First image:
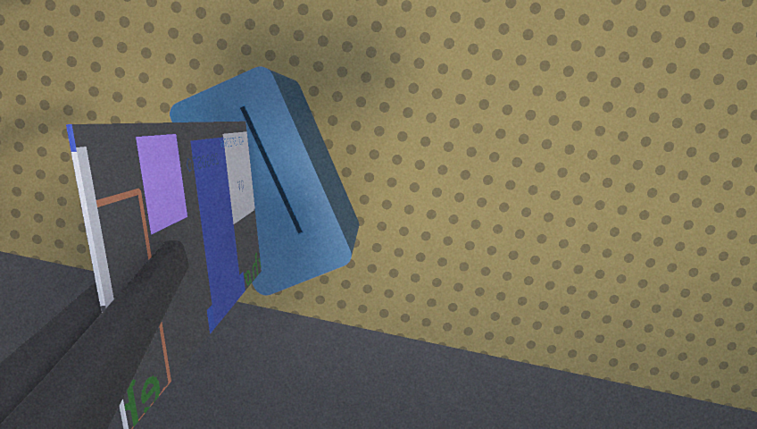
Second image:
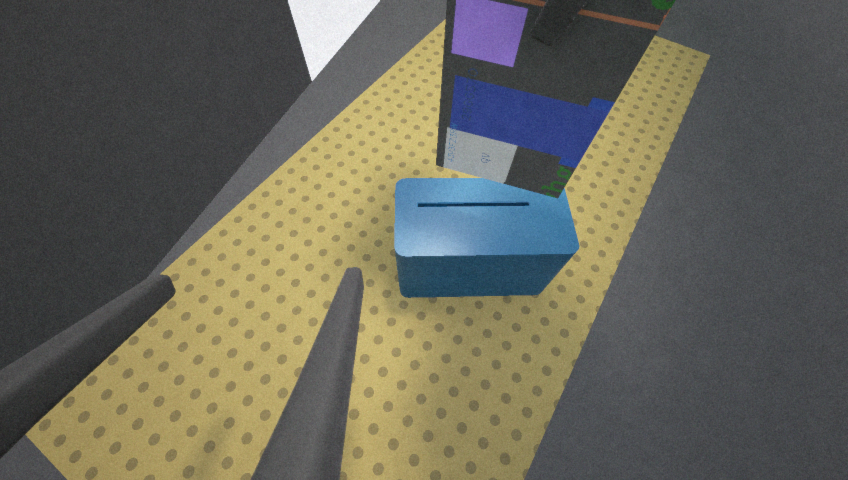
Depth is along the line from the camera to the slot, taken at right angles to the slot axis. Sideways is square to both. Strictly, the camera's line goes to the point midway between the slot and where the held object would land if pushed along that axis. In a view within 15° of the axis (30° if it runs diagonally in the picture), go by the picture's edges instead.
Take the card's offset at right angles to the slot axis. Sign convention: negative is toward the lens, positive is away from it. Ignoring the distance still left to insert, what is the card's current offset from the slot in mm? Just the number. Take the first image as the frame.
4.4
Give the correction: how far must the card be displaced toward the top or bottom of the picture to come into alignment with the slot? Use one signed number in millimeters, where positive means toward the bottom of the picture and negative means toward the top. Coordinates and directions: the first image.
-5.5 mm
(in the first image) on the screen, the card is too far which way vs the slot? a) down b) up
a
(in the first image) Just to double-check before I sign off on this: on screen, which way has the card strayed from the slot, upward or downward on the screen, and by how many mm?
Downward, 5.5 mm
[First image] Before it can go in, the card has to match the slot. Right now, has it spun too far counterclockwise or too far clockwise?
clockwise
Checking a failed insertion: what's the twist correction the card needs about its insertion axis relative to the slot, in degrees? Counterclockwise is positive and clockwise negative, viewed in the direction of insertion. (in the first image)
19.9°
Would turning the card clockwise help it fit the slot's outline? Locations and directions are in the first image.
No.
